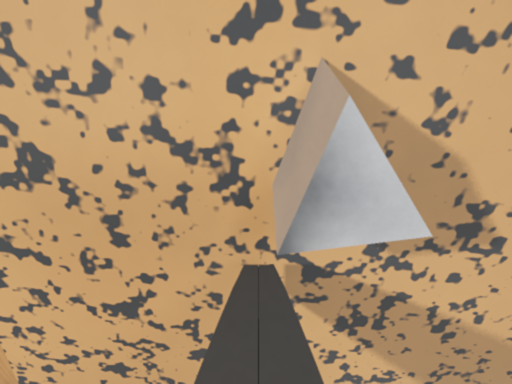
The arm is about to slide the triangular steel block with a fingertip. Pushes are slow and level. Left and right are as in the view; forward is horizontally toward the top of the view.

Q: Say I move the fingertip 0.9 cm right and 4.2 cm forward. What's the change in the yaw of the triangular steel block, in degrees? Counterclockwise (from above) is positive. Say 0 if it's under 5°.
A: -23

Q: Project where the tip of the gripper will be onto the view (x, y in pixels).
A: (292, 176)

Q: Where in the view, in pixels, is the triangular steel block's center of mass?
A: (337, 168)

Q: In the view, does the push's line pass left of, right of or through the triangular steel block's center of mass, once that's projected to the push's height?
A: Left of it

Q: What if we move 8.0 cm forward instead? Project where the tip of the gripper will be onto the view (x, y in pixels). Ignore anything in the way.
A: (261, 34)

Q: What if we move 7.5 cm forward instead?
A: (261, 58)

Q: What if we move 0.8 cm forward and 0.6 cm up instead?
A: (259, 274)
